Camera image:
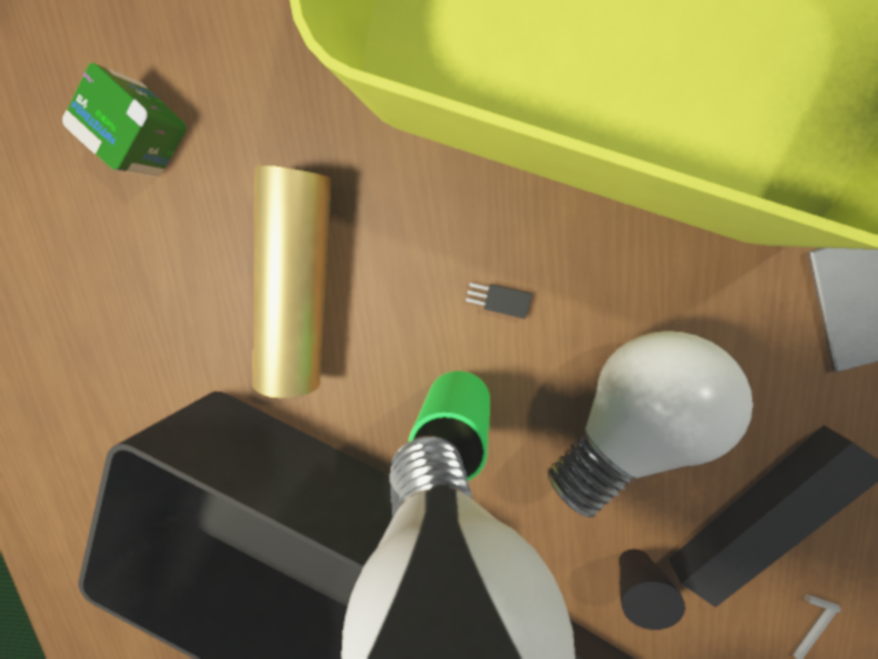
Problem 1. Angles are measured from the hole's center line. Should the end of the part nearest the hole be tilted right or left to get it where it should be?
right
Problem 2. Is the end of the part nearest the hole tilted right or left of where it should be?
left
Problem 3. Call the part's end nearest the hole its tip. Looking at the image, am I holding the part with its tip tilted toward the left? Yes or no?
Yes
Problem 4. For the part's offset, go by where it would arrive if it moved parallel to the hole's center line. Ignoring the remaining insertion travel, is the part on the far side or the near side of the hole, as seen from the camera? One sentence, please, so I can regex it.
It is on the far side.
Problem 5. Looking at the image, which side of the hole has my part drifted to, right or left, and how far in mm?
Left, 6 mm
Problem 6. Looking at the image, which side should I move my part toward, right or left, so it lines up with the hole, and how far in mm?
Right, 6 mm
